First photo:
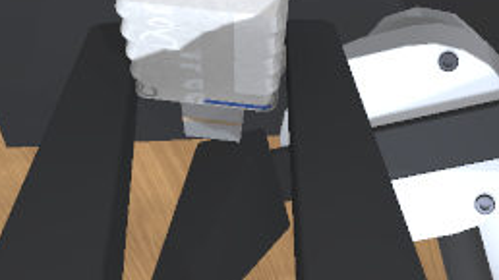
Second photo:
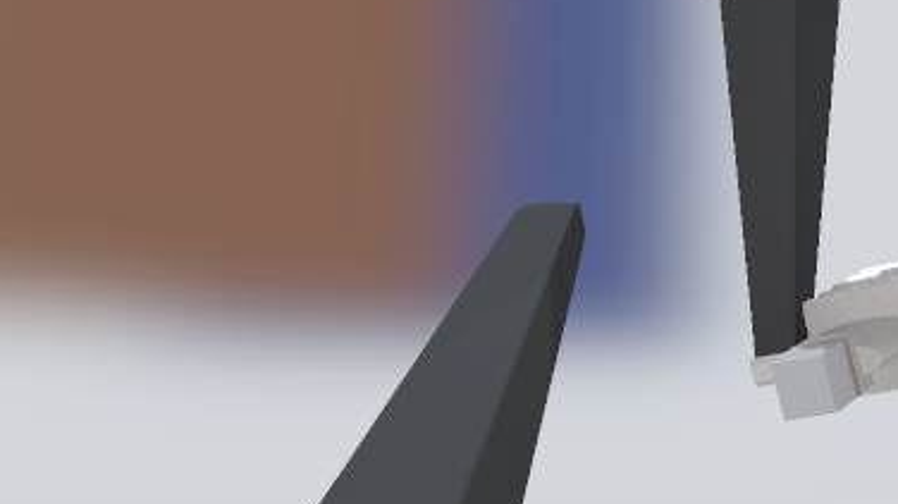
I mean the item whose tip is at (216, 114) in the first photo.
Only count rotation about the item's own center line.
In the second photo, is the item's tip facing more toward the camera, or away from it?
toward

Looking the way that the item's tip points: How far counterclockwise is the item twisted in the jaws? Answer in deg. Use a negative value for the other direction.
-7

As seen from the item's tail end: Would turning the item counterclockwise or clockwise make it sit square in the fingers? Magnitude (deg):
7° counterclockwise

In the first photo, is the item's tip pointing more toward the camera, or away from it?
away
